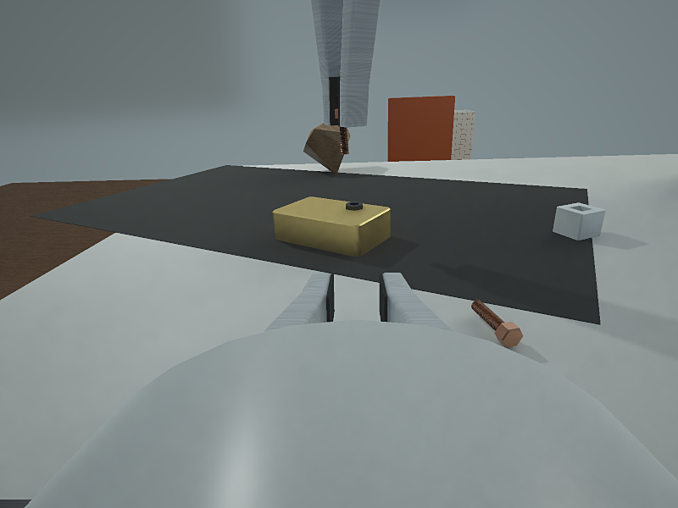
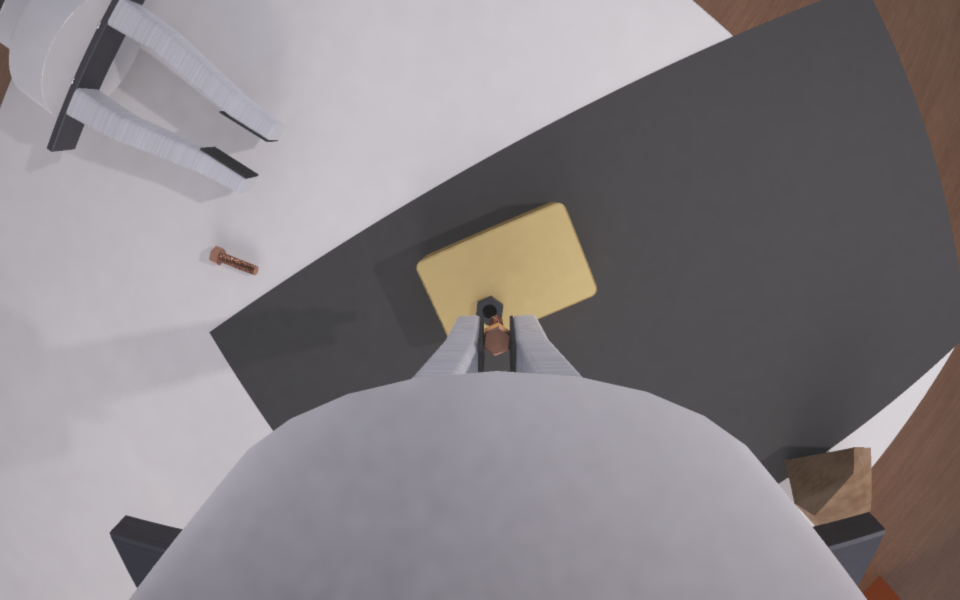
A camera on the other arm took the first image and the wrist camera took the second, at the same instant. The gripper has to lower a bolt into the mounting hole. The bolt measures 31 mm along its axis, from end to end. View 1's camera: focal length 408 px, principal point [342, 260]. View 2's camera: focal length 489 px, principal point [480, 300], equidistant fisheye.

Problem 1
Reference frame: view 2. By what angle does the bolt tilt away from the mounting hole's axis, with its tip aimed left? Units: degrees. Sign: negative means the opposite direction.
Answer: 0.4

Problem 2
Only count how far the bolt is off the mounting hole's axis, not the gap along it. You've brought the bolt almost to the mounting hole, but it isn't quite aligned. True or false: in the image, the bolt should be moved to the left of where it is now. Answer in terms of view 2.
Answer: True

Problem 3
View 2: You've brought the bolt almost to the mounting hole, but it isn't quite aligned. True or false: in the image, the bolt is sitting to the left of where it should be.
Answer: False

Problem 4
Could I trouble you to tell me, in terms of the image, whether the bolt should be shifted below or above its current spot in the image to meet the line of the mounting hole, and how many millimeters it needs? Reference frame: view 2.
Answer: Below, 4.7 mm

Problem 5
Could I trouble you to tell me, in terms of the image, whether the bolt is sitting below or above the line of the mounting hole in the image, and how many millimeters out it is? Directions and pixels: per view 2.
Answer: Above, 4.7 mm
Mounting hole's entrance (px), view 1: [354, 203]
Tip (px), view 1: [345, 153]
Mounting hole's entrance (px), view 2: [489, 311]
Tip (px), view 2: [496, 322]
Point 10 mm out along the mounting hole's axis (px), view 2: [489, 316]
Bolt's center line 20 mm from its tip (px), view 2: [496, 334]
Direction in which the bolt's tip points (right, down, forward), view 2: [0.02, -0.17, 0.99]
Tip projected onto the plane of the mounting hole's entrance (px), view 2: [495, 302]
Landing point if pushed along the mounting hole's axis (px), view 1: [347, 204]

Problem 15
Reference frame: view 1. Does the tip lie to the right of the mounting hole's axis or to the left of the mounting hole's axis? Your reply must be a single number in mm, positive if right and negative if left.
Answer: -5.5

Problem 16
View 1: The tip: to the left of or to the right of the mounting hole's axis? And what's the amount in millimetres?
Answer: 5.5 mm left
